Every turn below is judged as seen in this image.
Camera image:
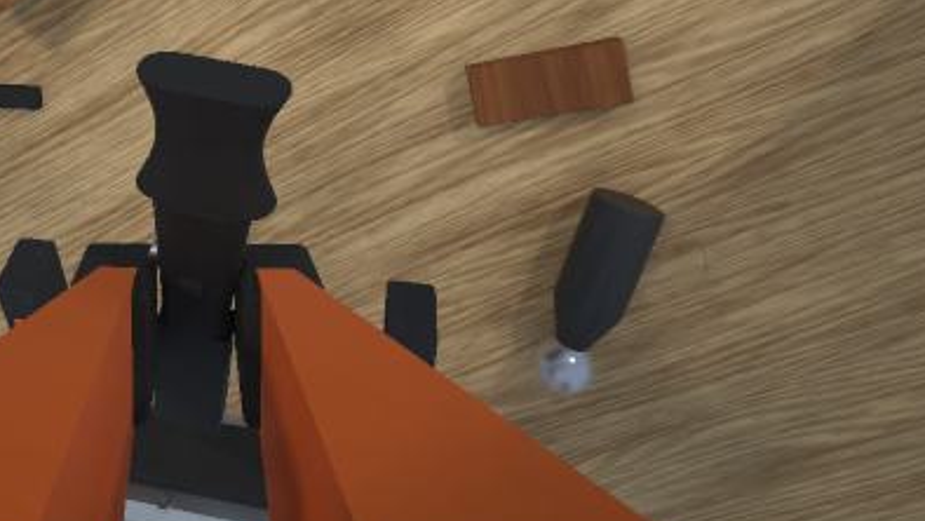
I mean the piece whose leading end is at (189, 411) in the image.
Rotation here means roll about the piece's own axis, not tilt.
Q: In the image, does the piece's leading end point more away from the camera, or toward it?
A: Away
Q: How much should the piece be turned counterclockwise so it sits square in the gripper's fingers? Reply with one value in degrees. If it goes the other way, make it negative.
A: +15
